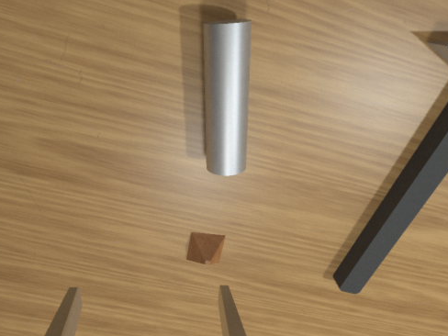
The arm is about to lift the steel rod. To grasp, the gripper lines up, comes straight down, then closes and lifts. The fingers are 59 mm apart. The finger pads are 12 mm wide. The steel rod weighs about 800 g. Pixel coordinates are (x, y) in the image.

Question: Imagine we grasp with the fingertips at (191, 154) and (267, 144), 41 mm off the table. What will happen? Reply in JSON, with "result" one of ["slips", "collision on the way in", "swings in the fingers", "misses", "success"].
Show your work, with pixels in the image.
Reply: Way in: clear.
Between the pads: nothing. They close 7 mm short of it.
Answer: {"result": "misses"}
